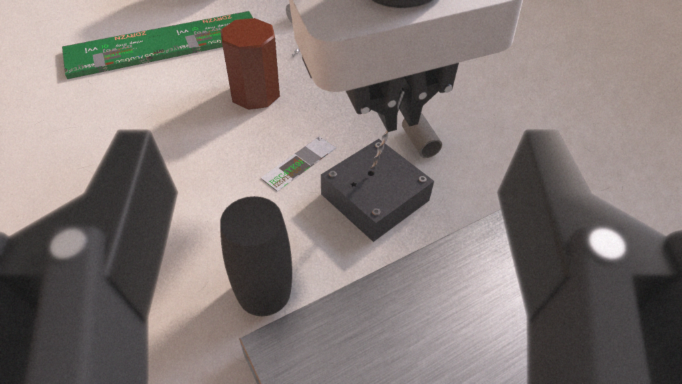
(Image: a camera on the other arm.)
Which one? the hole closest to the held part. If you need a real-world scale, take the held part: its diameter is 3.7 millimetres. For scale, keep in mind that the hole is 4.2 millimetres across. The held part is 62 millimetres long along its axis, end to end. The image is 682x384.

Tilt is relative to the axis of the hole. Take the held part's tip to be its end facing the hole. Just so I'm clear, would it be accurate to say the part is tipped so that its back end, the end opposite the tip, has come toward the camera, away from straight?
No
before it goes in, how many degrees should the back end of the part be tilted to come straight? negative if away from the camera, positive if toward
+6°
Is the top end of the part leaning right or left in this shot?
Right.
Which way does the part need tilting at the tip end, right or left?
Right
